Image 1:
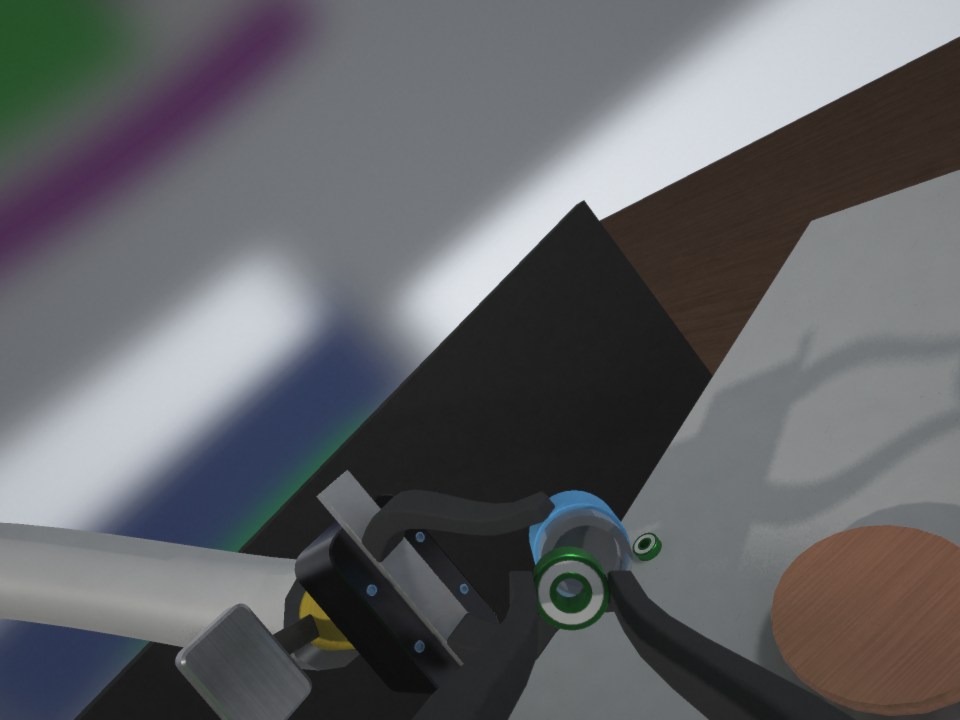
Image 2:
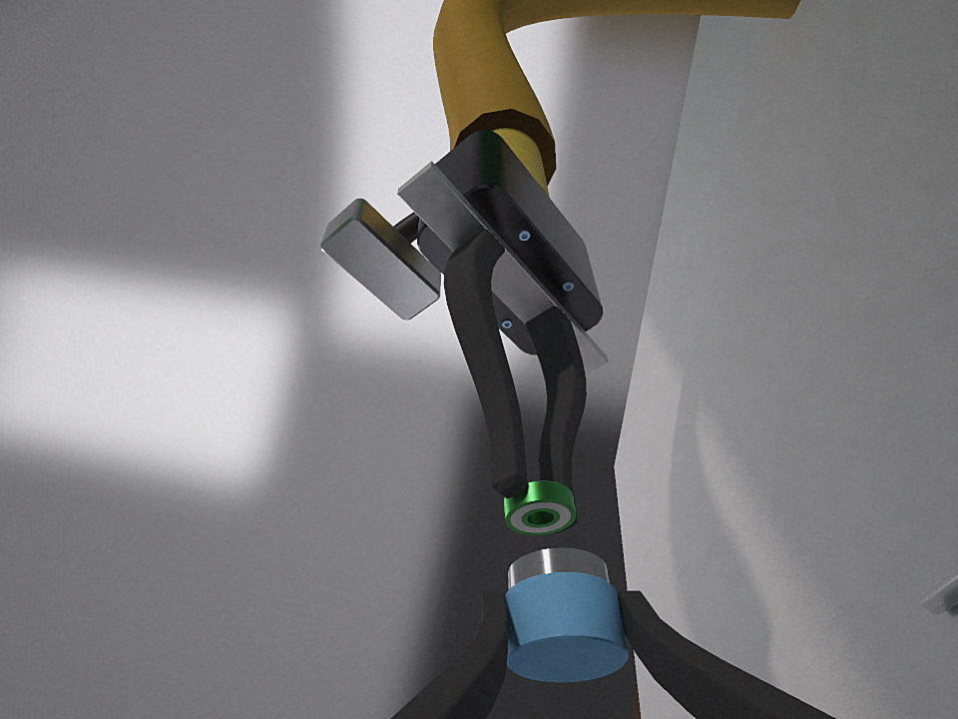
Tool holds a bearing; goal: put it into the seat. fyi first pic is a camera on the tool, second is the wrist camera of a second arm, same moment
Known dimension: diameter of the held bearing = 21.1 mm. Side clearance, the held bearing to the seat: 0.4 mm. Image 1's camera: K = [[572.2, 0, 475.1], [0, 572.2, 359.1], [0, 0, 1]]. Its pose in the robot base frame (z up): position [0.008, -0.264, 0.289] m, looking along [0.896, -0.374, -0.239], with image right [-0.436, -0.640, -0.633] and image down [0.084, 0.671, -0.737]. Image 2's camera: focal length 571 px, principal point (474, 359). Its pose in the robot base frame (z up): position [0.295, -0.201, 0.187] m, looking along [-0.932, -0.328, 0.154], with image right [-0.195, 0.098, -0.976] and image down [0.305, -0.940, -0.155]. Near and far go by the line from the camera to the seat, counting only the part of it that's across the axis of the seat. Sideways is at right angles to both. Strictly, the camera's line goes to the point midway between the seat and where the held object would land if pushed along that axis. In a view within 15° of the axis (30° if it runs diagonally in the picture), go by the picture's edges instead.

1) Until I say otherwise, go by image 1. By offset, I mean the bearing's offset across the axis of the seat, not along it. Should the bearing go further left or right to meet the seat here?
right

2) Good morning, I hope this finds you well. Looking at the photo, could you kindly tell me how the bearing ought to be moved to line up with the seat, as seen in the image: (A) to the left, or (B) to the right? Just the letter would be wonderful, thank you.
B

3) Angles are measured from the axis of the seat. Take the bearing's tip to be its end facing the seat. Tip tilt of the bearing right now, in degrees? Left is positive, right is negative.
-3°

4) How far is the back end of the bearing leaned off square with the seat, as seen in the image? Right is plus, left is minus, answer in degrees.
-3°
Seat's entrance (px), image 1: (586, 560)
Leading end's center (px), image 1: (568, 583)
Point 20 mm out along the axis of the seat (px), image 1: (600, 588)
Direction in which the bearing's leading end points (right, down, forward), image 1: [0.07, -0.03, 1.00]
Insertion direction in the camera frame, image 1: [0.01, -0.03, 1.00]
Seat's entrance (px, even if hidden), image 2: (557, 572)
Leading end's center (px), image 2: (540, 518)
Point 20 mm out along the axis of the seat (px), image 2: (550, 511)
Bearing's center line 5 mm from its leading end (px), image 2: (538, 503)
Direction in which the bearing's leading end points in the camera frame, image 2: [0.04, 0.71, -0.70]
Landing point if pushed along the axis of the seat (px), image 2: (544, 561)
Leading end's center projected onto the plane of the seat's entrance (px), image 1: (561, 564)
